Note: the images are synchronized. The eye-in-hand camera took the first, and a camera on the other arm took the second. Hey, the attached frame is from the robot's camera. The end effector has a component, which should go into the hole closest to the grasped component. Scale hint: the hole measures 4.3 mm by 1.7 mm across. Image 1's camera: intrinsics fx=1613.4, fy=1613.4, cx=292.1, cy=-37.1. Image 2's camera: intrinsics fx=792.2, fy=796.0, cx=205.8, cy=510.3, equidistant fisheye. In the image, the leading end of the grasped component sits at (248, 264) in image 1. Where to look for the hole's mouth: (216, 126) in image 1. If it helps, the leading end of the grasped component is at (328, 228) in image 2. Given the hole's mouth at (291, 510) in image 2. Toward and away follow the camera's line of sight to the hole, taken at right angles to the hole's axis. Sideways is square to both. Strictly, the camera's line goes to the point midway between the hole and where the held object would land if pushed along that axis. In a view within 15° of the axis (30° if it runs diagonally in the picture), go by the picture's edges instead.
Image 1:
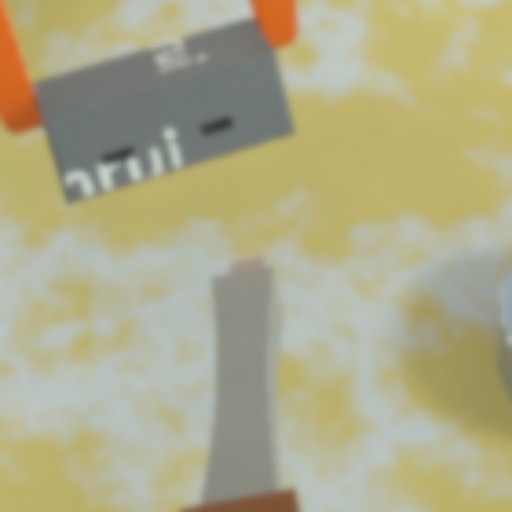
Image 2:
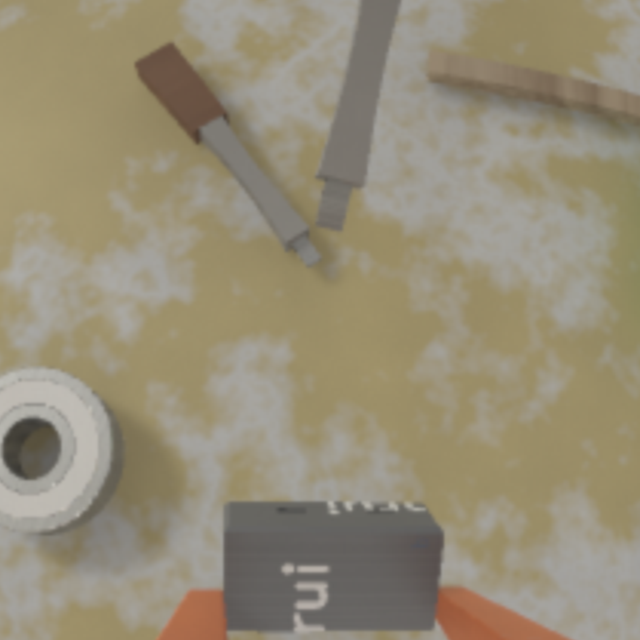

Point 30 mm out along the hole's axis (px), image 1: (265, 220)
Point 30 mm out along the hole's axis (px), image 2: (296, 302)
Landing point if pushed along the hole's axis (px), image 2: (320, 512)
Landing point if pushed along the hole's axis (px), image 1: (185, 128)

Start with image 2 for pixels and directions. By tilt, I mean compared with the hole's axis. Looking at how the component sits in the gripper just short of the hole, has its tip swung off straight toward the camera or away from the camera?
Its tip has swung 3° toward the camera.

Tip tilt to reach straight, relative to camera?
3° away from the camera.

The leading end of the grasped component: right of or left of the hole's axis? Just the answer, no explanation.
Right

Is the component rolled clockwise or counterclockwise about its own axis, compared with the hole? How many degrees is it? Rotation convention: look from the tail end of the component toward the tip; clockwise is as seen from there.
Hard to tell from this view: somewhere between 11° clockwise and 21° counterclockwise. A closer look or another angle would help.

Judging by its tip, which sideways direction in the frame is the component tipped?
Left

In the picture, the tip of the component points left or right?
left

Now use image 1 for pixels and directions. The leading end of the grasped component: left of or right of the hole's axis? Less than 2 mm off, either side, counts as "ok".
Left
